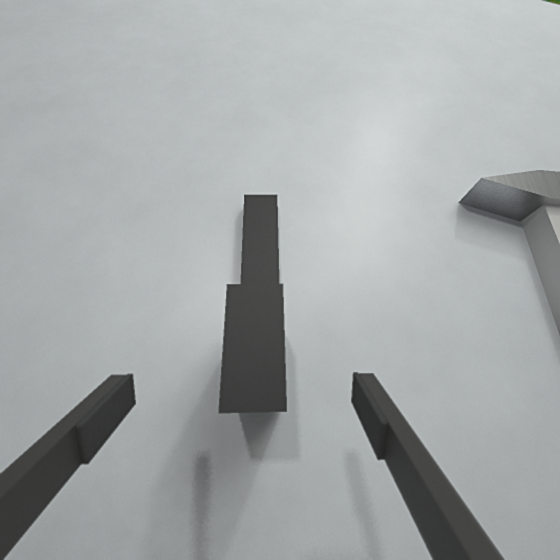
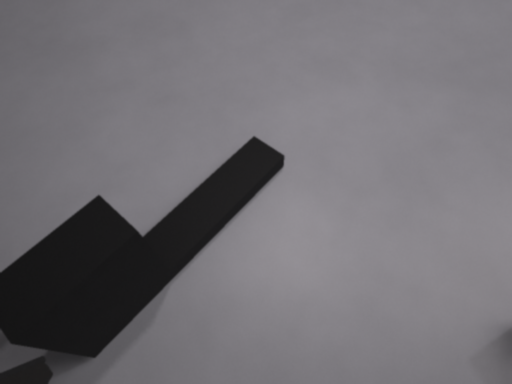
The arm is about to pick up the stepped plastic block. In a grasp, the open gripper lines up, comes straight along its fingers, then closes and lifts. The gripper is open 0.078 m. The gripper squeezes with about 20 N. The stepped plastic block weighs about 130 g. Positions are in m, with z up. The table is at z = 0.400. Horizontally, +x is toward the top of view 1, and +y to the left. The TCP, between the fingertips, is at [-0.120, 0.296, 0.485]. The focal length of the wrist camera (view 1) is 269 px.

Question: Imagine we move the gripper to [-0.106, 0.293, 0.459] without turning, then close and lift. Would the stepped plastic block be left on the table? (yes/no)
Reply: no

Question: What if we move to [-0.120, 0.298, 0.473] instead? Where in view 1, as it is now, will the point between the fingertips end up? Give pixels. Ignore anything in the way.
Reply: [241, 389]

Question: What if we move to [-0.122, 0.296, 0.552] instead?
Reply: [196, 373]
